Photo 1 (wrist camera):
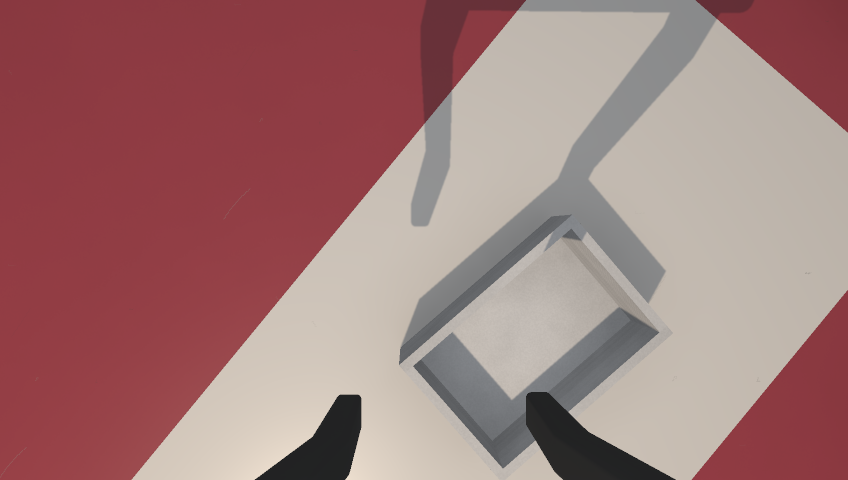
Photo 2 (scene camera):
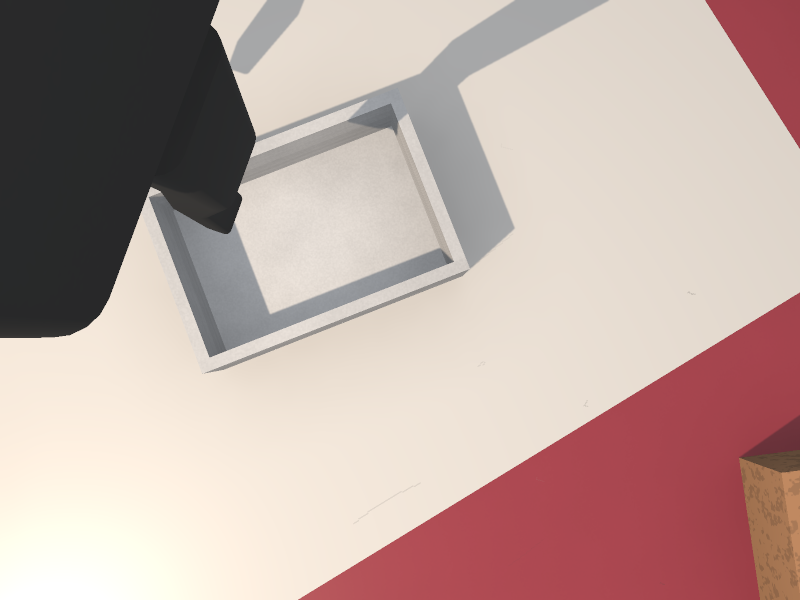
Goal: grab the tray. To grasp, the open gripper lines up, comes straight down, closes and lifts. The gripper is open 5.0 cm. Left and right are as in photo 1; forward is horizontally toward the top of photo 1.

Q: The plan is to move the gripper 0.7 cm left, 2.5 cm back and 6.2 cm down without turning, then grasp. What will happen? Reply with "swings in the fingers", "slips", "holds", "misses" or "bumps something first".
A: holds

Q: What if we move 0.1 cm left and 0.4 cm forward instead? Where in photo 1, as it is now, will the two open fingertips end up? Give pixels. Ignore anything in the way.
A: (359, 398) and (524, 396)

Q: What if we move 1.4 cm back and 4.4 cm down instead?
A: (373, 404) and (499, 402)

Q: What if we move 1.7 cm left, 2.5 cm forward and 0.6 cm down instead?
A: (308, 327) and (468, 326)

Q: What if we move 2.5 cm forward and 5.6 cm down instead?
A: (374, 301) and (494, 300)

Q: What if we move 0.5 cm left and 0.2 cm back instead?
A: (343, 420) and (508, 418)

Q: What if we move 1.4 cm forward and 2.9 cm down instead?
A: (370, 344) and (507, 343)

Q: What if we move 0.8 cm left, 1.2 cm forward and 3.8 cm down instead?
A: (351, 342) and (482, 341)
